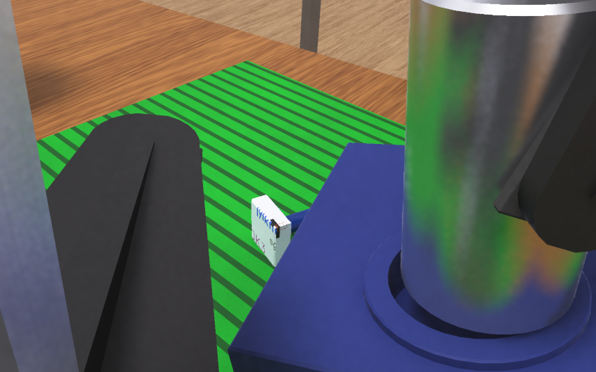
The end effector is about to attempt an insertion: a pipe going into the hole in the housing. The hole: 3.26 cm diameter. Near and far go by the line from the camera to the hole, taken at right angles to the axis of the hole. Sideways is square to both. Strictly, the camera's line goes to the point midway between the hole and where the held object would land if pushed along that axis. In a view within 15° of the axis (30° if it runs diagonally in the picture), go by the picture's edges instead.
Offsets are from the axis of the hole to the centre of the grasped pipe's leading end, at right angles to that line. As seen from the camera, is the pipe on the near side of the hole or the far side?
near

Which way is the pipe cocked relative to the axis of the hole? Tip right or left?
Left

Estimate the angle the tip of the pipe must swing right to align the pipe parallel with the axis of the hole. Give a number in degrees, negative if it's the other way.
3

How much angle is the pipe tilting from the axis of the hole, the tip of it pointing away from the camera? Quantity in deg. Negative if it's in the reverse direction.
1

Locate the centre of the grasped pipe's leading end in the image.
(483, 272)

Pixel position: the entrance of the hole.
(470, 277)

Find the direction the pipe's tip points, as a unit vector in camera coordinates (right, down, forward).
[0.12, 0.81, 0.57]

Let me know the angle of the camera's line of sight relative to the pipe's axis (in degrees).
49 degrees

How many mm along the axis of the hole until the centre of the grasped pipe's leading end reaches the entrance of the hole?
2.4 mm

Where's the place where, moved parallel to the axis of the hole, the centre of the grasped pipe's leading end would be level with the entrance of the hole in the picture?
(483, 281)

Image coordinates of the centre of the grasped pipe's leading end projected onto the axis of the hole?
(470, 268)
